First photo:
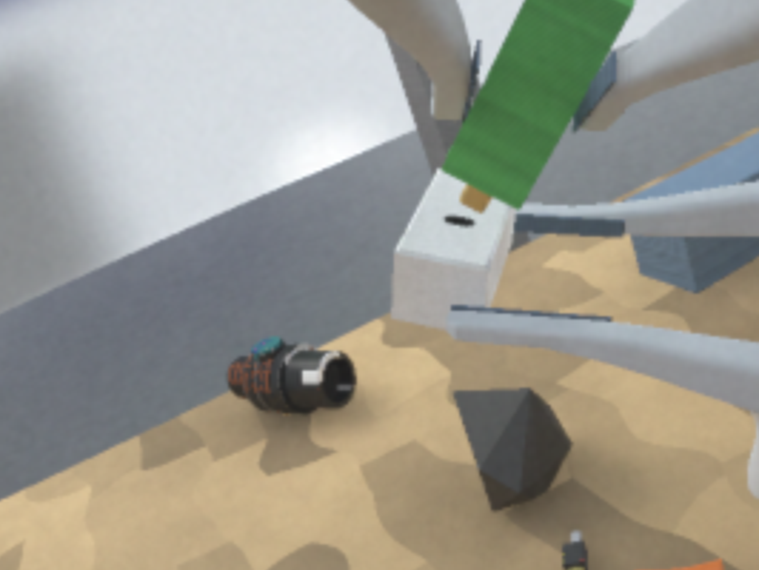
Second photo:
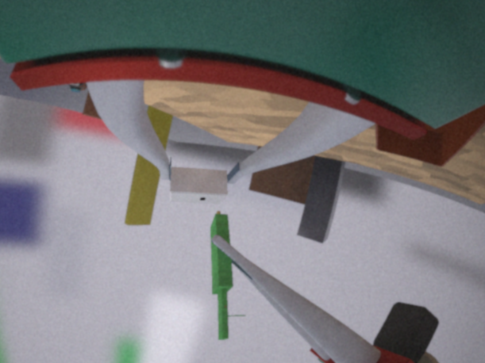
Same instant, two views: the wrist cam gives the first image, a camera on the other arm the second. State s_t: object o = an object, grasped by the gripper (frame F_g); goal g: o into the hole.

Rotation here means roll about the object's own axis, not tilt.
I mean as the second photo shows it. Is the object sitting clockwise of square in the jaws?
yes
